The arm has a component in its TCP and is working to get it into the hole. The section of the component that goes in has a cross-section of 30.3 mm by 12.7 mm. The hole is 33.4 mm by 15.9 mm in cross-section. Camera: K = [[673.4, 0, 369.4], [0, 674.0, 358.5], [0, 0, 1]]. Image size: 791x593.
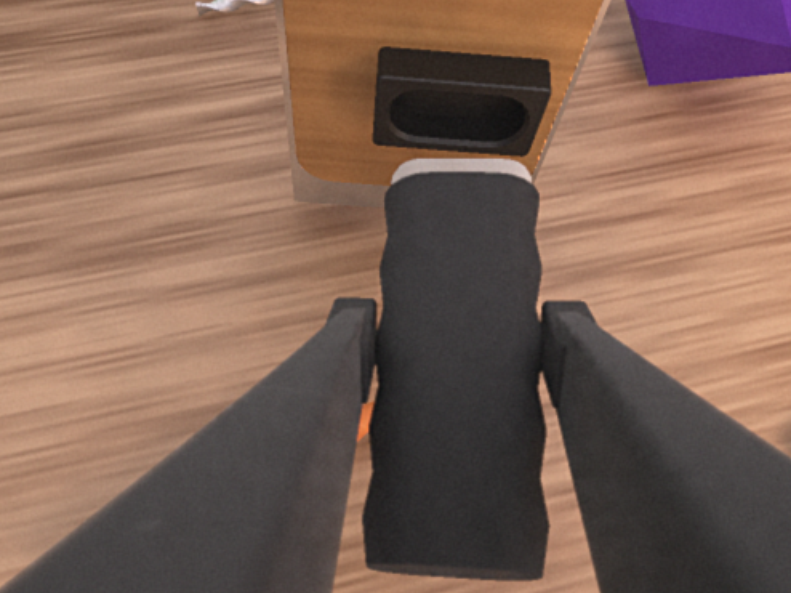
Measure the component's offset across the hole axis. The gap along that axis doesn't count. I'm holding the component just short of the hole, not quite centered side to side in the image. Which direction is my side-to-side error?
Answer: Rightward.
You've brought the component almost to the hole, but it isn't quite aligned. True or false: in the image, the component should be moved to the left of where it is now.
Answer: True
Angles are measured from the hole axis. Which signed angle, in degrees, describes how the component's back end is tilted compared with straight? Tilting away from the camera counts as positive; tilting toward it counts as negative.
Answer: +2°
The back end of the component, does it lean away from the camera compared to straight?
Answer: Yes
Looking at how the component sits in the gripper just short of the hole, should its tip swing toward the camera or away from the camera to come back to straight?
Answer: Its tip should swing 2° away from the camera.
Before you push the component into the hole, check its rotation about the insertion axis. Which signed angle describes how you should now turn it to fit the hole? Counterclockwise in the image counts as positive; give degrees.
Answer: -7°
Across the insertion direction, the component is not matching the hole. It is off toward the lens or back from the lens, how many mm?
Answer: Toward the lens, 8.8 mm.
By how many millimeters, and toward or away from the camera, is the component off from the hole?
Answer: 8.8 mm toward the camera.
